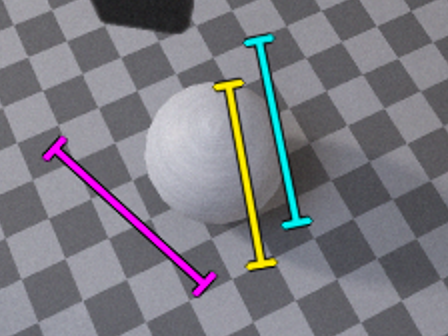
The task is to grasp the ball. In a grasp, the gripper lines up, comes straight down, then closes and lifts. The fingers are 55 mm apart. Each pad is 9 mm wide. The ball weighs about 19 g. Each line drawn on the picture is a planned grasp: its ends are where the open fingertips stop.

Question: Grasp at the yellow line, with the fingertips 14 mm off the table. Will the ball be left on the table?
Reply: No.
